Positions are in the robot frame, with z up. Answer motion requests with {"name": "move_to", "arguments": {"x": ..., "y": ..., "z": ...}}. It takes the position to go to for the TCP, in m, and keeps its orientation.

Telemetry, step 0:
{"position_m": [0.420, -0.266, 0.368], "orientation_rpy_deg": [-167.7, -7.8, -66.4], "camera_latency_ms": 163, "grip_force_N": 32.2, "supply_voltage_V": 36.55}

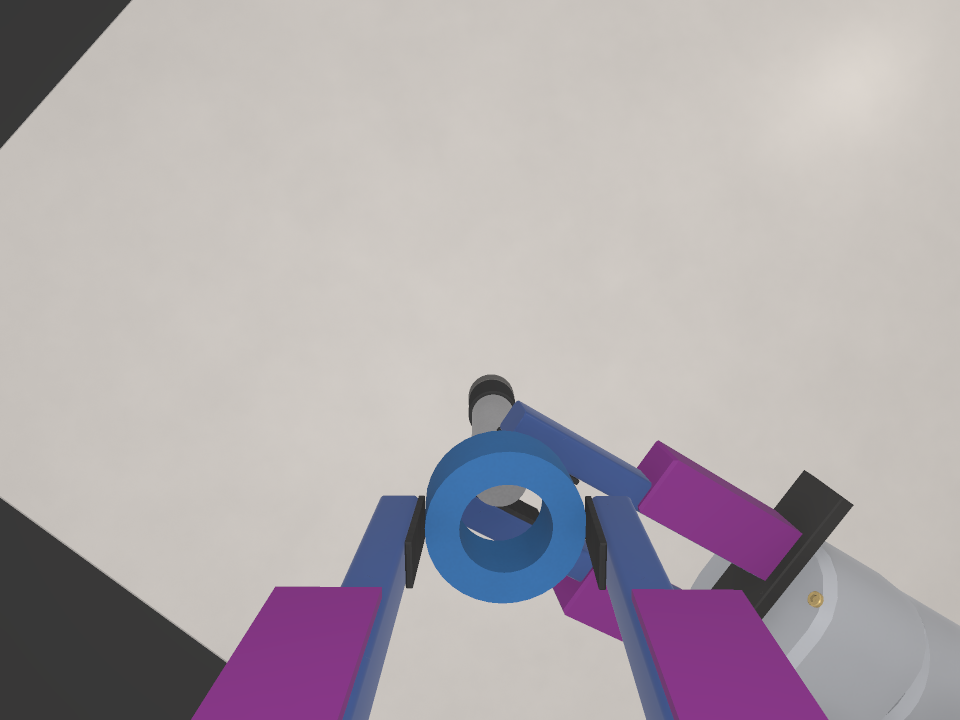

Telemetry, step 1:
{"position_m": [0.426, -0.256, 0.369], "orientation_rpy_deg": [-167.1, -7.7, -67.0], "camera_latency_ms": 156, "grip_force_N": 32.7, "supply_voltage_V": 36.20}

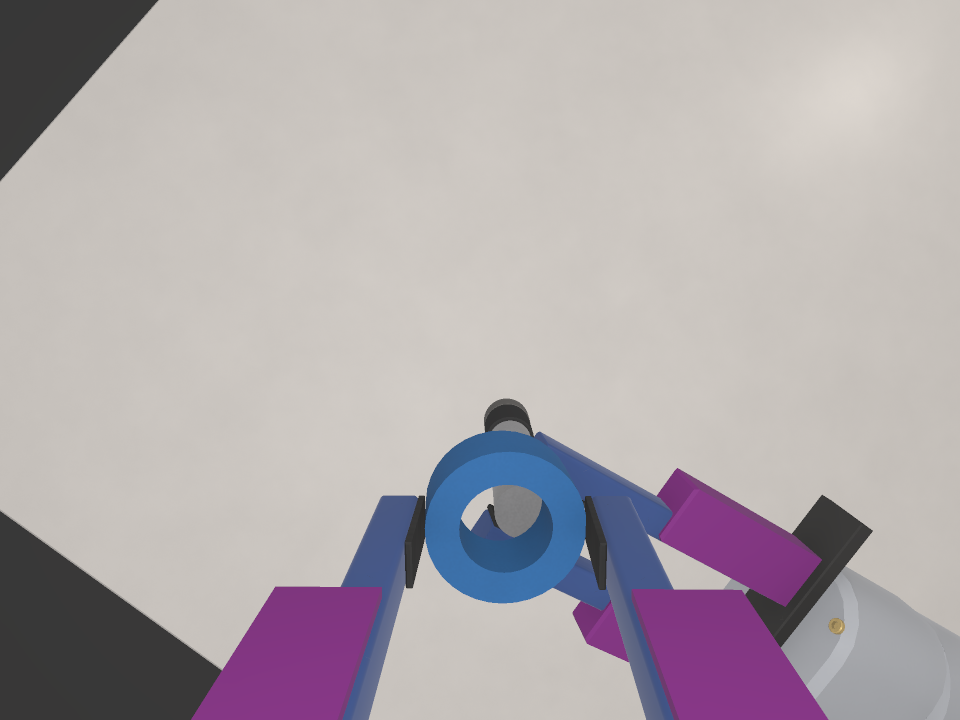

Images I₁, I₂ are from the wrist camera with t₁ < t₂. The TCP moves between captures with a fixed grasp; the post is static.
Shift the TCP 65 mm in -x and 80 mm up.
{"name": "move_to", "arguments": {"x": 0.361, "y": -0.256, "z": 0.449}}
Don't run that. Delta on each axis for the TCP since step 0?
[0.006, 0.010, 0.001]
